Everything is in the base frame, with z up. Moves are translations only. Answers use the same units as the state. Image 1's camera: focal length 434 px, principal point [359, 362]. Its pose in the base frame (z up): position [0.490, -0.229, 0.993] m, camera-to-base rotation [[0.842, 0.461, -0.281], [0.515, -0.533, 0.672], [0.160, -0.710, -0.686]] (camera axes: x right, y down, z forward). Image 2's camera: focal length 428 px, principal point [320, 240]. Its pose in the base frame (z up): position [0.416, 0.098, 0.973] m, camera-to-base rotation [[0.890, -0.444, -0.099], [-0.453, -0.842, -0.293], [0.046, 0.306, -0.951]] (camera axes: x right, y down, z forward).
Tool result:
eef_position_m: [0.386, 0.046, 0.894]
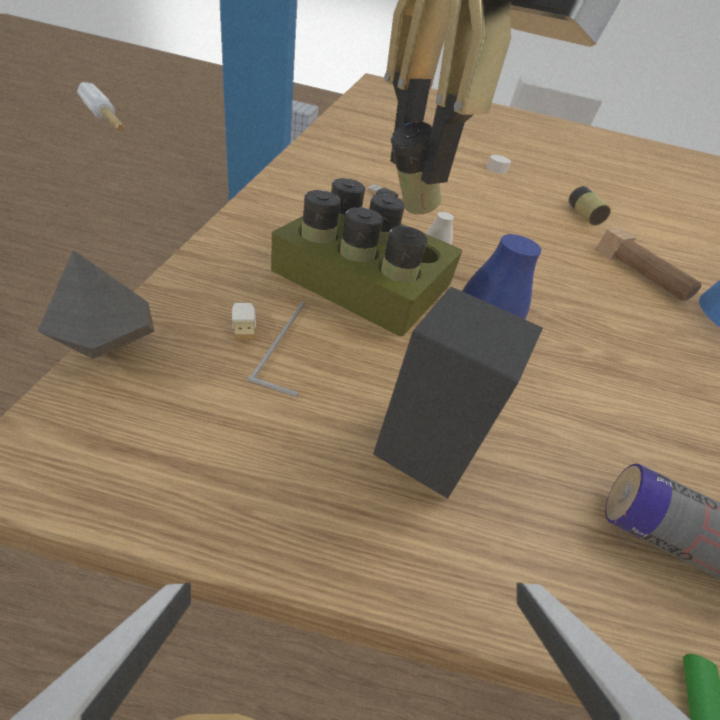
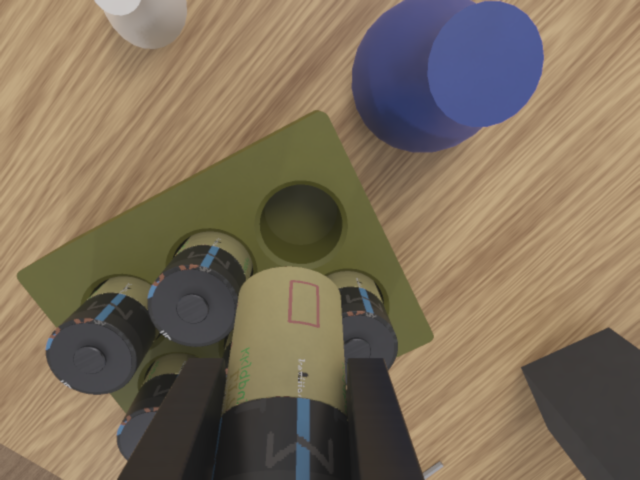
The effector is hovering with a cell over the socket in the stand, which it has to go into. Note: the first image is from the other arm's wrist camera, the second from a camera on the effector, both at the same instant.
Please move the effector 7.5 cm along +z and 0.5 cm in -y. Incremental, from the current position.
[0.000, -0.005, 0.075]
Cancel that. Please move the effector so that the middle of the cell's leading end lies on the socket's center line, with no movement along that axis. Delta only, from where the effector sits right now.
[0.007, 0.006, 0.000]
